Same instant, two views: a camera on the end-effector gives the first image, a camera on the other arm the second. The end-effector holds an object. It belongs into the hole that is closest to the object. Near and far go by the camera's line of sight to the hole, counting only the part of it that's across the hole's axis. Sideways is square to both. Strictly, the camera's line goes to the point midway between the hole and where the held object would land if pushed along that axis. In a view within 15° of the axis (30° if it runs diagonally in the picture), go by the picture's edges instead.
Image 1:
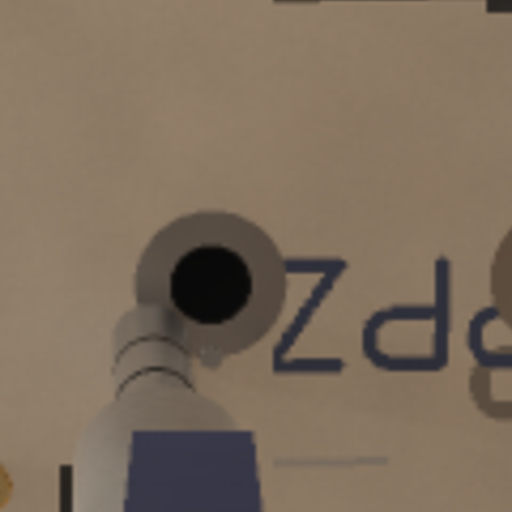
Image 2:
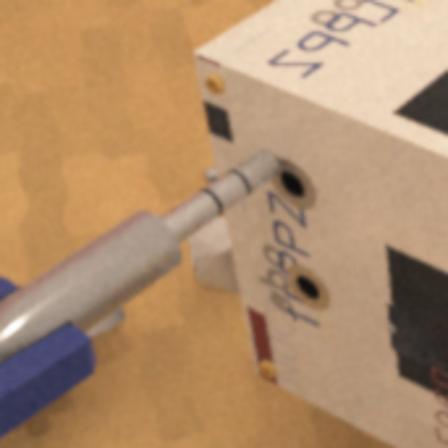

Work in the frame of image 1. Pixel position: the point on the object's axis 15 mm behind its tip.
(155, 399)

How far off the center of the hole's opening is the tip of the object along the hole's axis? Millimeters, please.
1.0 mm

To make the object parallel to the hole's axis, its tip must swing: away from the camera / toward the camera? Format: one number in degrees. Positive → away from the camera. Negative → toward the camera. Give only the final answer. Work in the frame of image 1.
2

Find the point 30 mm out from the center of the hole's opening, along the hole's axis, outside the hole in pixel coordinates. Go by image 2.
(186, 268)

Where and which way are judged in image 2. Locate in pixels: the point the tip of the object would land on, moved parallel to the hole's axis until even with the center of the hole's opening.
(274, 158)

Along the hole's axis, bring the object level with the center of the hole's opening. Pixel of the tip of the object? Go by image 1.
(149, 333)

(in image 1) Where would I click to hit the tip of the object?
(149, 336)

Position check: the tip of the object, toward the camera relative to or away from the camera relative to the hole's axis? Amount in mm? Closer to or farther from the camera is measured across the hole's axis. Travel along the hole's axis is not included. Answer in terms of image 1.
Away, 3.1 mm

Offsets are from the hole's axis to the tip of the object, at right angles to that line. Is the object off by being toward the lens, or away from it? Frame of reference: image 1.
Away from the lens, 3.1 mm.

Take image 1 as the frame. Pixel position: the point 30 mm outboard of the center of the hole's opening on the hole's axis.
(241, 398)

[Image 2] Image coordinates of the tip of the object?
(271, 160)

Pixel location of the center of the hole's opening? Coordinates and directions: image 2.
(292, 184)

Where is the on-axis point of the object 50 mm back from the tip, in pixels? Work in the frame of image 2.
(70, 299)

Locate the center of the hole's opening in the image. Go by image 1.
(210, 284)

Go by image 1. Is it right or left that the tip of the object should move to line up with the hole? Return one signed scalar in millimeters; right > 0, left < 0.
5.9

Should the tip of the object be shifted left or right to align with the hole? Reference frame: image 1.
Right

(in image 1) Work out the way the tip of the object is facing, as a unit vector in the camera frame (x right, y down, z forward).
[-0.01, -0.23, 0.97]

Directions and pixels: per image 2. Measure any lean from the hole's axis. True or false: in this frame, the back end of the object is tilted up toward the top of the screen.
True

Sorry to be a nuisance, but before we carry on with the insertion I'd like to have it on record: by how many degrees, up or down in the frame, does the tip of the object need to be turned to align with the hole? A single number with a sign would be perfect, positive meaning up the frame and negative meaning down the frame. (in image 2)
+2°
